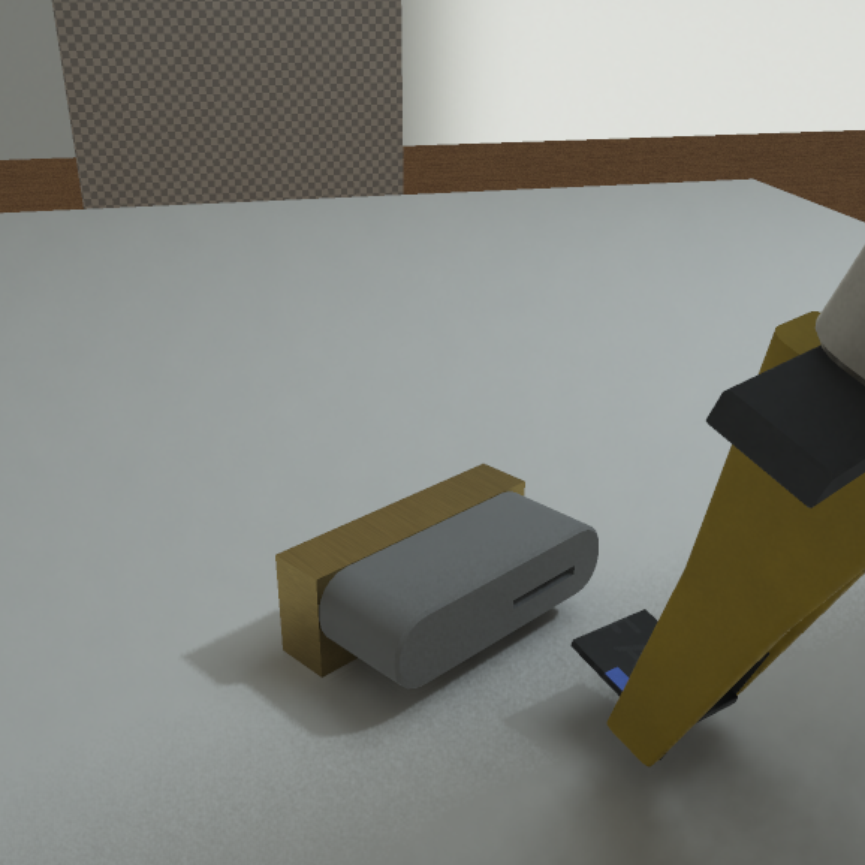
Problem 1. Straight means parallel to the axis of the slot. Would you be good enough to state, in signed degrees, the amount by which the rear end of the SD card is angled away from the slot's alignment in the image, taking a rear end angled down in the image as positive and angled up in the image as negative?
+16°

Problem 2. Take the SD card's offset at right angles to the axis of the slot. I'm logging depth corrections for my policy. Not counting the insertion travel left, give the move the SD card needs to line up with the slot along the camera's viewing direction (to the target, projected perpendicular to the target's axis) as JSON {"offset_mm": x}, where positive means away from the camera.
{"offset_mm": 7}

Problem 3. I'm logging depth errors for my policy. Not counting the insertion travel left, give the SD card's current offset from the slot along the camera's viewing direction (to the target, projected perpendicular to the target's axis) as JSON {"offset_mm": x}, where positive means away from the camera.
{"offset_mm": -7}
